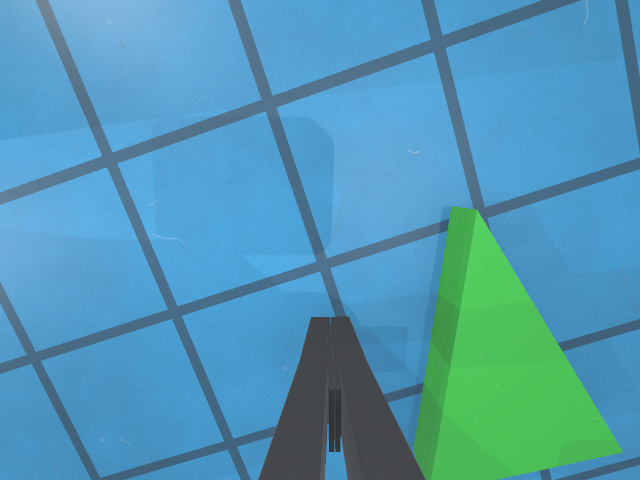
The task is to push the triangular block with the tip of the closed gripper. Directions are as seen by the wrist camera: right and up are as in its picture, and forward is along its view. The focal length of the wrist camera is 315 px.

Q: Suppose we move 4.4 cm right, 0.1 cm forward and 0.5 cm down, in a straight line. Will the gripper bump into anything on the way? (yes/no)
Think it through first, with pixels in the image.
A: Path of the gripper's tip: [330, 338] to [469, 353]
Height above the table: 0.8 cm to 0.8 cm
After 2.8 cm, a finger hits the triangular block at [448, 384].
Answer: yes
